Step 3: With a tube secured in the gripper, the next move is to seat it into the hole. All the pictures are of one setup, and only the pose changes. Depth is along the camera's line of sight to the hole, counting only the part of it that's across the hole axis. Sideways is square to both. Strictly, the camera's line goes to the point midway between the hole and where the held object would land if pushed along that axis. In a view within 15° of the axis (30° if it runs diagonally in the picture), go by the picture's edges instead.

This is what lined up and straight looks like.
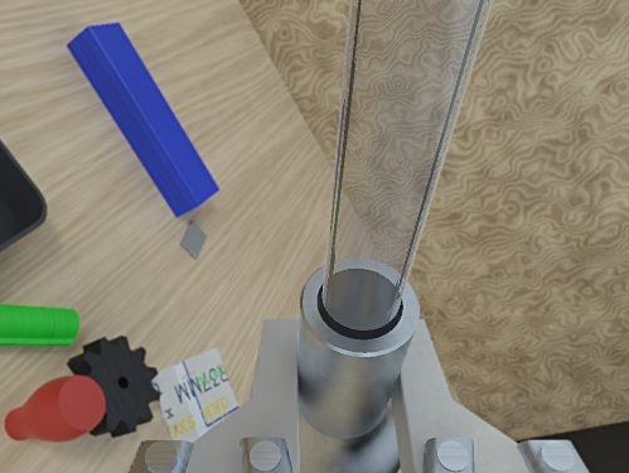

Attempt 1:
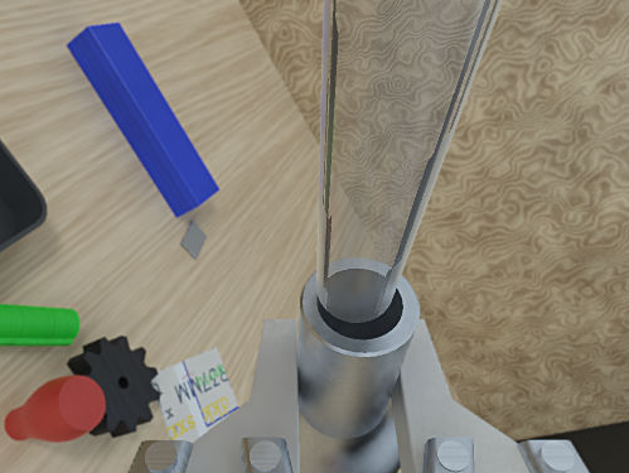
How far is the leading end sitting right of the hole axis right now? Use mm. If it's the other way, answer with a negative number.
-1.1
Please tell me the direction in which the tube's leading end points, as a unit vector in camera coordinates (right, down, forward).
[0.04, 0.38, 0.92]

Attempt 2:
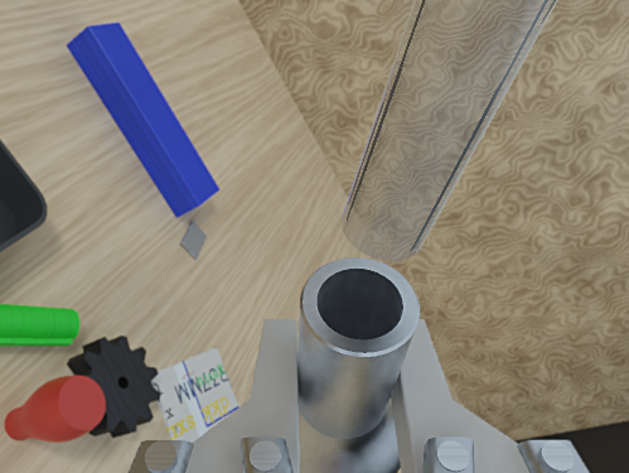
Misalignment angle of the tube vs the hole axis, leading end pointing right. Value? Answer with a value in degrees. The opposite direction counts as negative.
-8.1
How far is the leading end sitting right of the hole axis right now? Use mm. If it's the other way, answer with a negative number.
+1.0
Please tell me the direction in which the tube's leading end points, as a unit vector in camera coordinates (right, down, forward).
[-0.14, 0.56, 0.82]

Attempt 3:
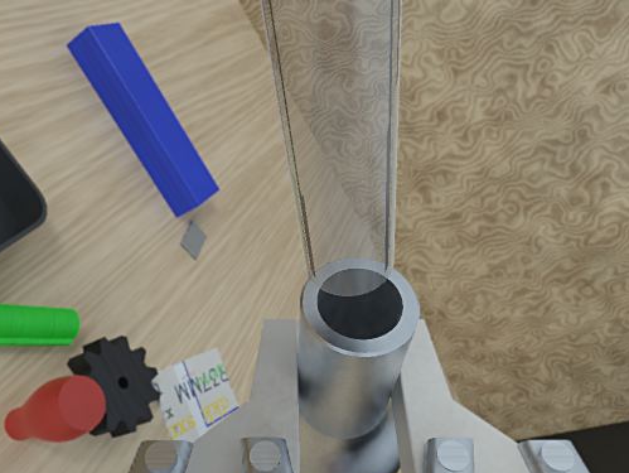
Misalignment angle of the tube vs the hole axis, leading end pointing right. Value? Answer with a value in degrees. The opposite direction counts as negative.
+8.0
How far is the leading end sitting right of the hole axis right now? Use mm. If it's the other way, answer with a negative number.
-2.4
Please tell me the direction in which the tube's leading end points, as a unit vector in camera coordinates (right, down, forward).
[0.14, 0.60, 0.79]

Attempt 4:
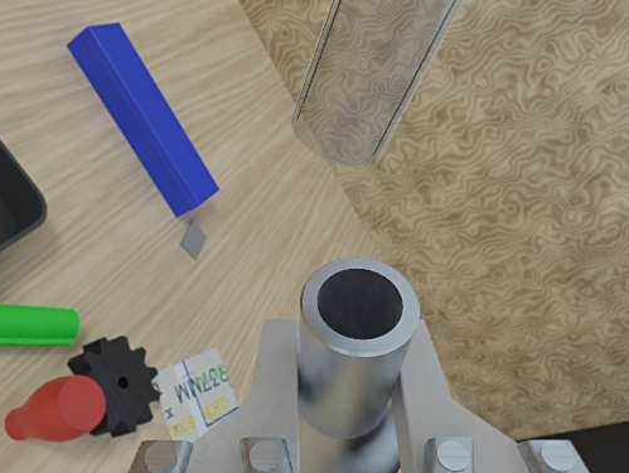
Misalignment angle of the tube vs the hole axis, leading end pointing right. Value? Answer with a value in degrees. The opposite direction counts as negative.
-15.5
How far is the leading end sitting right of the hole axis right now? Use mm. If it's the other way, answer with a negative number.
-5.7
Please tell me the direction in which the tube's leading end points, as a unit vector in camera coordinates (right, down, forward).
[-0.27, 0.57, 0.78]

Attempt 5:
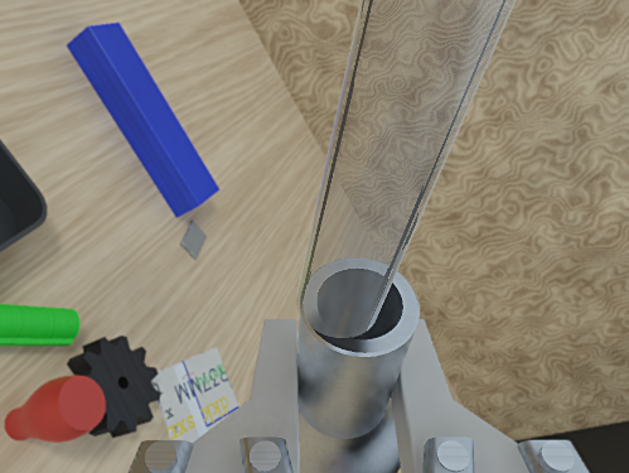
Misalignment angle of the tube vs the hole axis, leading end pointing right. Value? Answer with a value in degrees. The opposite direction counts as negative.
-6.0
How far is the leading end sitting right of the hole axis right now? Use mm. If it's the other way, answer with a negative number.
-3.0
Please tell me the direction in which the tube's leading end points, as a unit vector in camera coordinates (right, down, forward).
[-0.11, 0.60, 0.79]

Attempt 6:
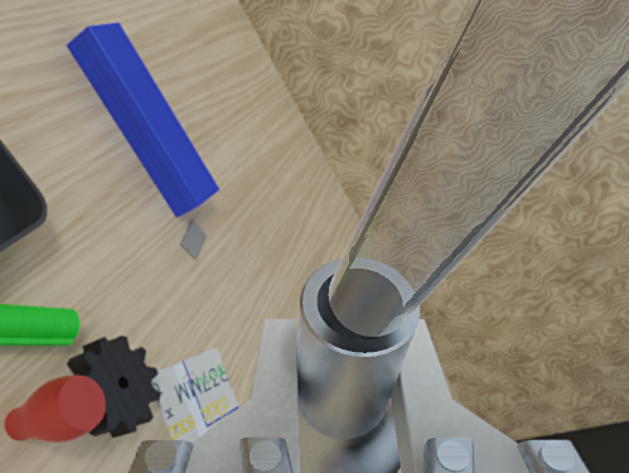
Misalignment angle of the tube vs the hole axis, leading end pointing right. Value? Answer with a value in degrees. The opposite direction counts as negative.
-9.6
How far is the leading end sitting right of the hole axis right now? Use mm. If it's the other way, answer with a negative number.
+1.1
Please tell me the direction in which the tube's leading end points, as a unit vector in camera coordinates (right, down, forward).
[-0.12, 0.38, 0.92]

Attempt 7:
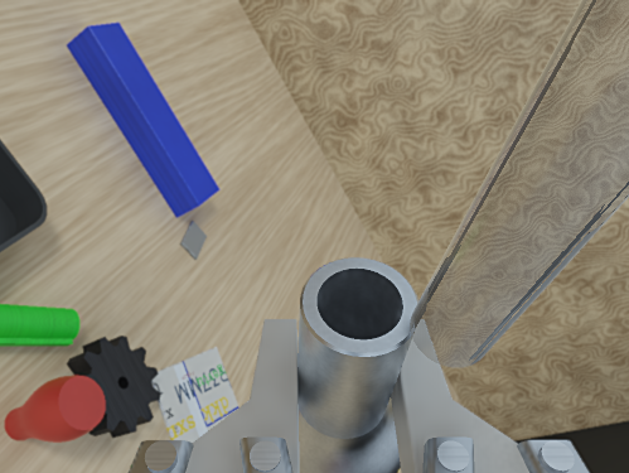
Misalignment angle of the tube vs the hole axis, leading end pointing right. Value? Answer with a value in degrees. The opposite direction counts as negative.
-4.7
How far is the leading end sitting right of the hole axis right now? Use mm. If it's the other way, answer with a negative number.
+12.8
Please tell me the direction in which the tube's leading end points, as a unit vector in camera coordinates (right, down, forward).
[-0.05, 0.50, 0.86]
